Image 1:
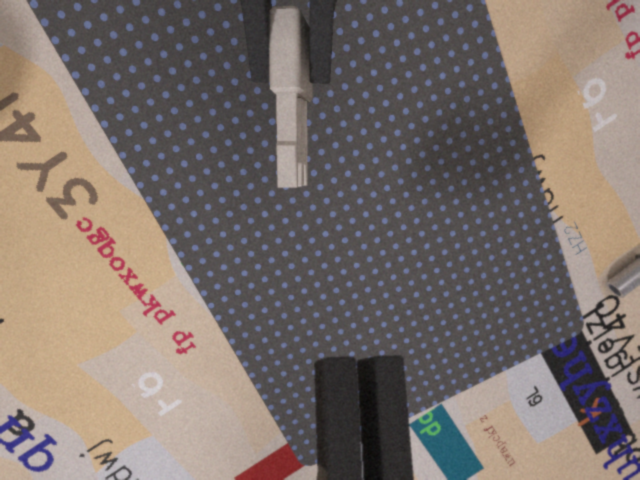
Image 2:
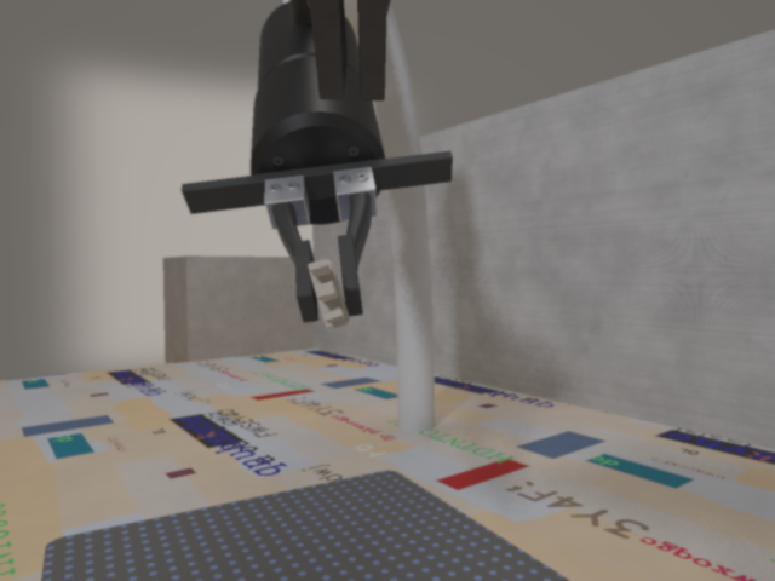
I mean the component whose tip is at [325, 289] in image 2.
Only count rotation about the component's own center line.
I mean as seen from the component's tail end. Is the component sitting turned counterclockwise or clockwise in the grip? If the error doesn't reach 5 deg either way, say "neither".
Clockwise
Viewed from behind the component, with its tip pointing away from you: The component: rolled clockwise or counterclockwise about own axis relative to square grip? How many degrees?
Clockwise, 9 deg
